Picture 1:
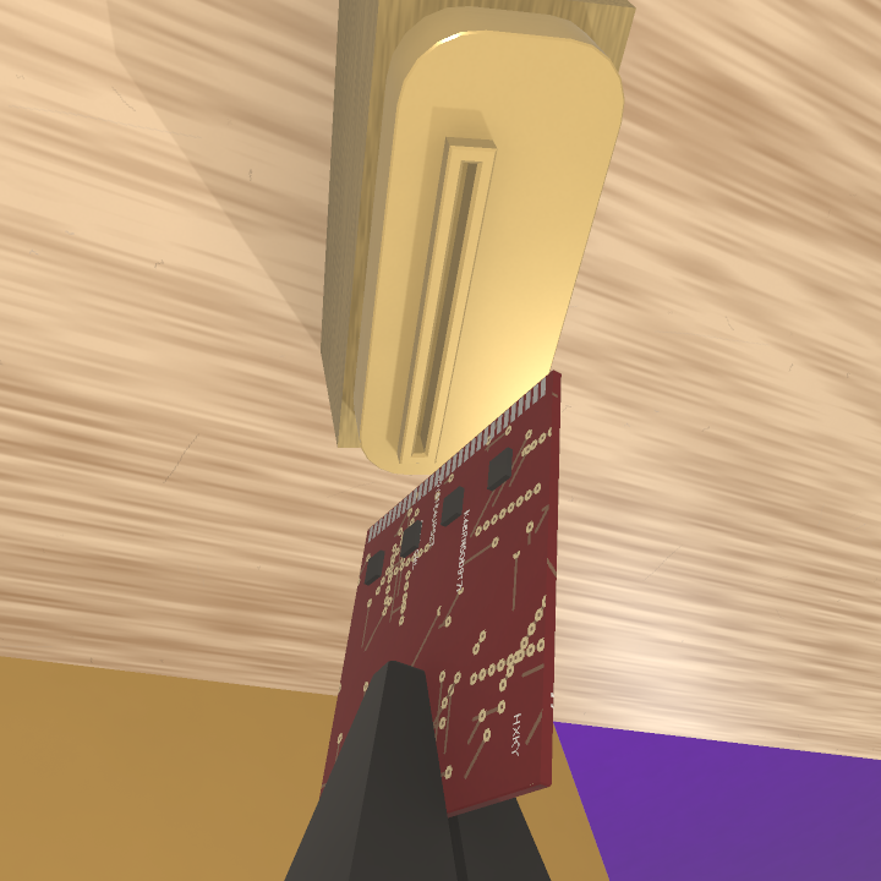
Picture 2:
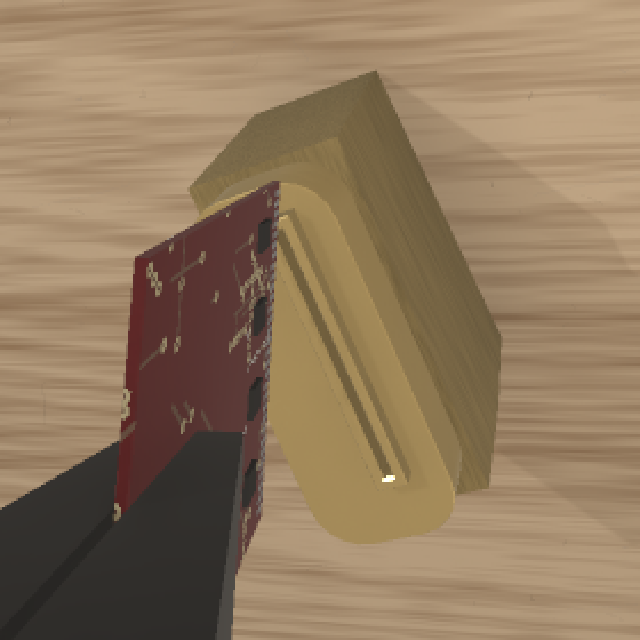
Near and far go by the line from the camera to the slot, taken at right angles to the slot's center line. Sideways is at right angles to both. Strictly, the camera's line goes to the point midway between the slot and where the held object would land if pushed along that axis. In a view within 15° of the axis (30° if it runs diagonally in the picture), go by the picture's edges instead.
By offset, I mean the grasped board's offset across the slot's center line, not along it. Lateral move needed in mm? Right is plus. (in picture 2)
13.6 mm
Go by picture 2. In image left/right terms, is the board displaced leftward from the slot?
Yes
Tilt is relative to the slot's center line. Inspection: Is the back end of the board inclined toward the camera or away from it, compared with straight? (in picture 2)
The back end is inclined 19° toward the camera.
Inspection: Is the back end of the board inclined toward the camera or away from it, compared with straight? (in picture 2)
The back end is inclined 19° toward the camera.
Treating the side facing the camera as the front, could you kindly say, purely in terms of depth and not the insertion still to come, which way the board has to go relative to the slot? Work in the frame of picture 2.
Toward the back
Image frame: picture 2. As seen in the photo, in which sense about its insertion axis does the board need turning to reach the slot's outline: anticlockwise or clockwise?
anticlockwise
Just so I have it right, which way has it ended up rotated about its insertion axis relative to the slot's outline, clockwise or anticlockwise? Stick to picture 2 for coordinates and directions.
Clockwise
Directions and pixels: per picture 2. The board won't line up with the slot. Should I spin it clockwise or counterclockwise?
Spin it 23° counterclockwise.
